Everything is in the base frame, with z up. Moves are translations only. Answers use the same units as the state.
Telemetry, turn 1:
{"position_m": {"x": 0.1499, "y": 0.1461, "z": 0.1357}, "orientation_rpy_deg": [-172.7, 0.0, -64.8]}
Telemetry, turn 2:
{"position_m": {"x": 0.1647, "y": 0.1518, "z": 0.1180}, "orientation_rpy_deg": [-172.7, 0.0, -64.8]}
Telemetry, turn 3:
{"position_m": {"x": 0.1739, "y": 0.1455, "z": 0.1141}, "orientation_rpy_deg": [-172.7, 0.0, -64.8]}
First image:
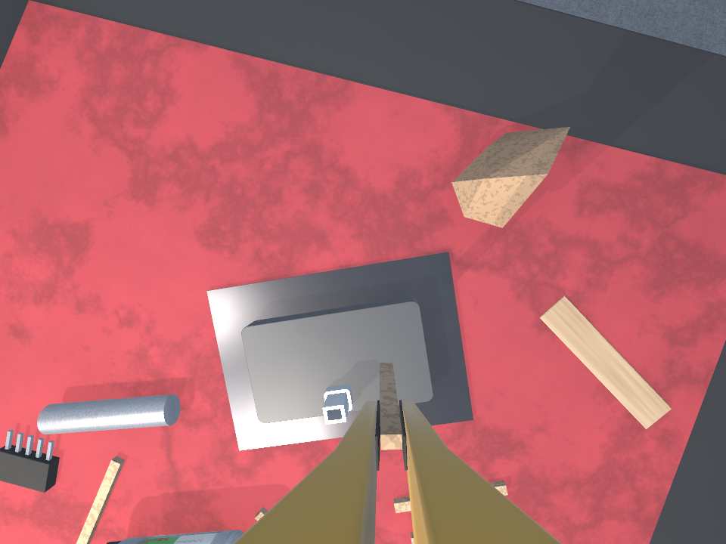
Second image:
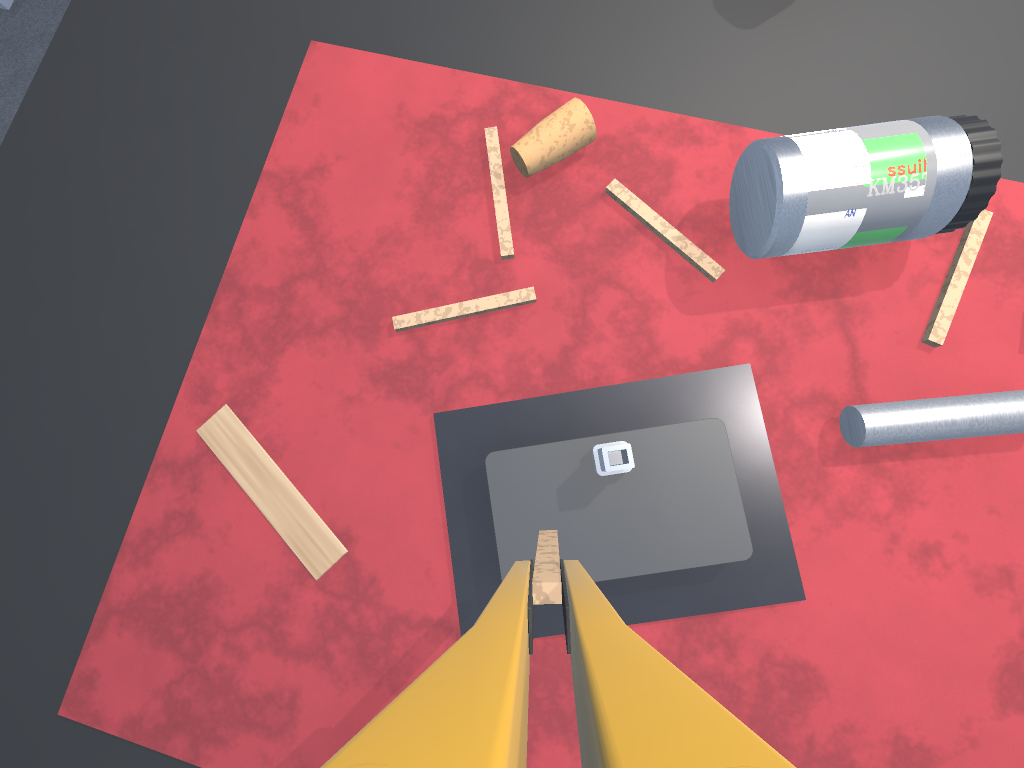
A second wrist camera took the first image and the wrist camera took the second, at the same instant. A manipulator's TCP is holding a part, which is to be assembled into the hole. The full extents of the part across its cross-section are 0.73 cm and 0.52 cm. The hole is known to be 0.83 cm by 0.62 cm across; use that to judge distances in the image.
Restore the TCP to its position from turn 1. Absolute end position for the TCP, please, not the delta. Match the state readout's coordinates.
{"x": 0.1499, "y": 0.1461, "z": 0.1357}
